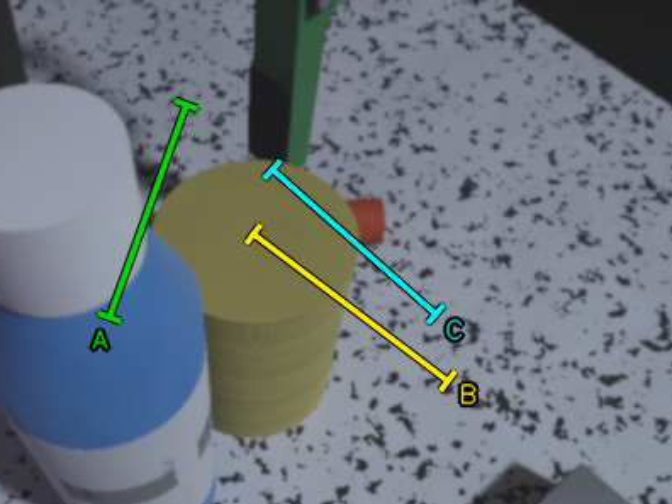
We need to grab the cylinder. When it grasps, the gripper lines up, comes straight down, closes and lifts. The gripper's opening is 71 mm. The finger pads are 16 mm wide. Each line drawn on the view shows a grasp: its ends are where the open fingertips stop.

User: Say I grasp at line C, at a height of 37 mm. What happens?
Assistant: The fingers miss it, and close on air.
